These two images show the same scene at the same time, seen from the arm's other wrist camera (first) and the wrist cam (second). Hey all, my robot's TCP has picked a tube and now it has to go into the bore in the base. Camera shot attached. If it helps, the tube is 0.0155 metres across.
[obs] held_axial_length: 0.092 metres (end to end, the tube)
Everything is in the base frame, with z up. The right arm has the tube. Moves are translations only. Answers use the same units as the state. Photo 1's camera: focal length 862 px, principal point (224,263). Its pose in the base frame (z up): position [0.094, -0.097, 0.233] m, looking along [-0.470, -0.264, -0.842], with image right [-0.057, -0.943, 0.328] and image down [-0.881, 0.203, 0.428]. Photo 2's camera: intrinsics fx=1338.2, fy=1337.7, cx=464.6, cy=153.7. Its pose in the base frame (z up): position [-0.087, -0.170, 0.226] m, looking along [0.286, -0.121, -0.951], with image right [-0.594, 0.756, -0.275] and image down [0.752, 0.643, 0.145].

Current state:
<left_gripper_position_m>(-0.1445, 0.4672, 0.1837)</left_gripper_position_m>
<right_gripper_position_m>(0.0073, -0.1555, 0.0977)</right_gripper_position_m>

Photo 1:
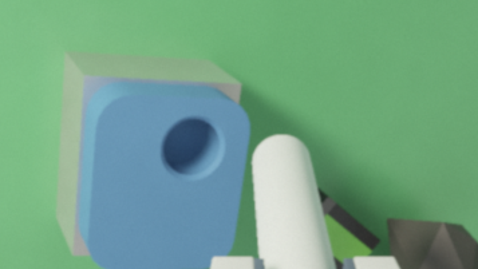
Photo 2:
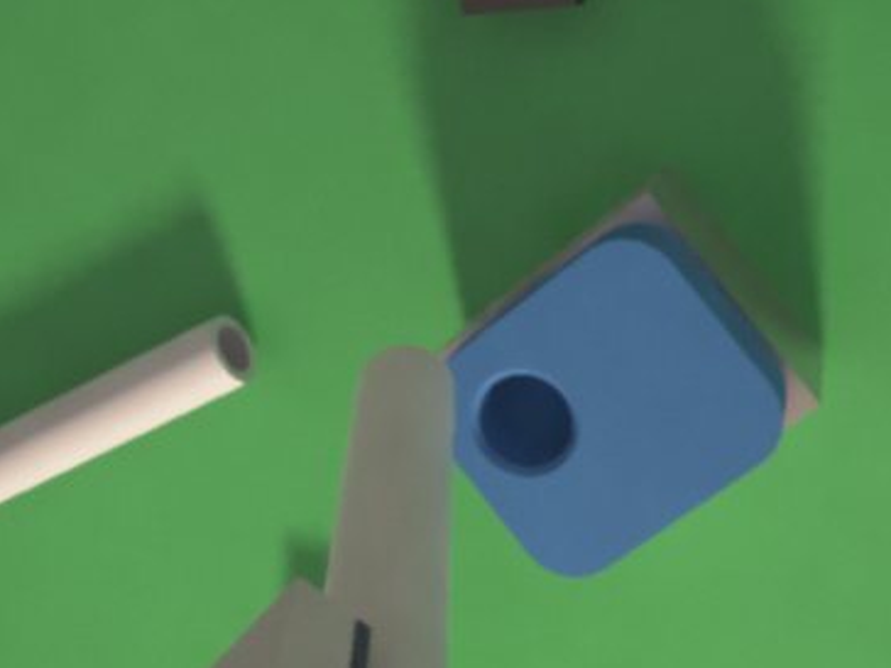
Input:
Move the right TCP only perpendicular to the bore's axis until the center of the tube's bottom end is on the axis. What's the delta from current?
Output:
(0.0002, 0.0185, 0.0000)
